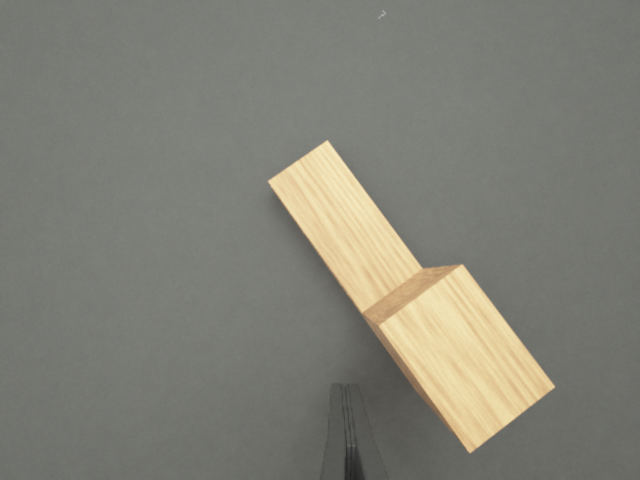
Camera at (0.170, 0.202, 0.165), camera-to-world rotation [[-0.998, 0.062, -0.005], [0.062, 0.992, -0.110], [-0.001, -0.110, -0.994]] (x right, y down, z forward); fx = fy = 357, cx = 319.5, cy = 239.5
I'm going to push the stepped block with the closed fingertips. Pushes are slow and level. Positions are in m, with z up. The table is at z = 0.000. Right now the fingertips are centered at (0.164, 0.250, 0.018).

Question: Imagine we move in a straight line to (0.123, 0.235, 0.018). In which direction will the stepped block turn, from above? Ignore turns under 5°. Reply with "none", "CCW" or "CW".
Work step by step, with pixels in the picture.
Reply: The push goes from (344, 401) to (443, 355).
In the picture, it goes mostly right.
The center of mass is at (404, 302).
The push's line passes below the center of mass.
Pushing right, below the center of mass, turns it counterclockwise.
Answer: CCW
